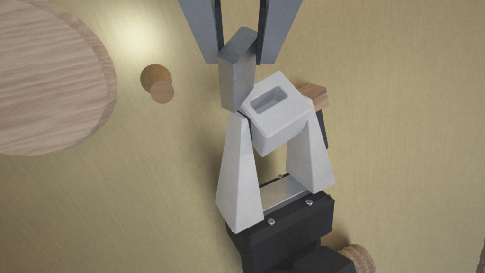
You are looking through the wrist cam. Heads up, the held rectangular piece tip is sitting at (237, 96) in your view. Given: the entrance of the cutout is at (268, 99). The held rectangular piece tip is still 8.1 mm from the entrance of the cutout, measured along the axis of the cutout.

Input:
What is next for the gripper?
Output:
Swing the held rectangular piece's back end 3.8° toward the camera, pivoting on its leading end. Twist it 25.2° clockwise, as seen from its back end. Move the held rectangular piece 17.9 mm right and 4.9 mm away from the camera. Then guide it straight in.
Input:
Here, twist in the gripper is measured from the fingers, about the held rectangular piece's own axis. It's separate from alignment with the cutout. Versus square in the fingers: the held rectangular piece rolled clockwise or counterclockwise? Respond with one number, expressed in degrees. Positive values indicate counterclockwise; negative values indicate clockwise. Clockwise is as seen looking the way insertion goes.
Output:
-30.9
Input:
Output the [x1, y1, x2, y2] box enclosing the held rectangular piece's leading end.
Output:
[220, 79, 254, 113]
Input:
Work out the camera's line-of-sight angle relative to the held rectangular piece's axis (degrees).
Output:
36.5°
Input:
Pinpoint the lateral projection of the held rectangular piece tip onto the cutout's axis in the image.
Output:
(269, 91)
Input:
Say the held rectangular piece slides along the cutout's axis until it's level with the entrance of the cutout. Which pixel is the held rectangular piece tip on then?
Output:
(237, 103)
